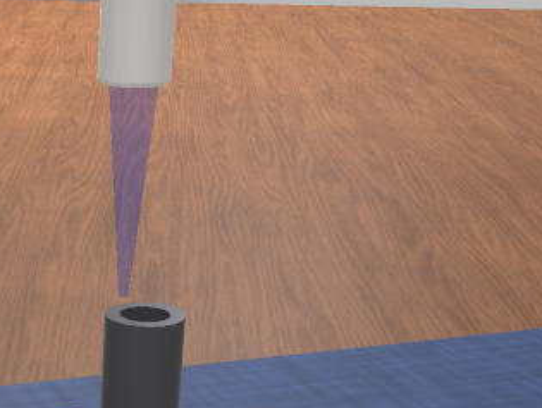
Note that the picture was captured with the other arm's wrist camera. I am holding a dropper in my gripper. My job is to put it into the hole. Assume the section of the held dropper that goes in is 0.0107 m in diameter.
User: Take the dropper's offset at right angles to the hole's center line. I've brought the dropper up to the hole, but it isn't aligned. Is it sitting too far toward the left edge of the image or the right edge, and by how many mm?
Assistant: The left edge, 5.3 mm
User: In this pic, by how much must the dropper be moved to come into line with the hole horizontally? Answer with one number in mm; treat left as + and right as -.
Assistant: -5.3 mm
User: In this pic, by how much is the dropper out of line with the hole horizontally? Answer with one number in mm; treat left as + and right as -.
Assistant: +5.3 mm
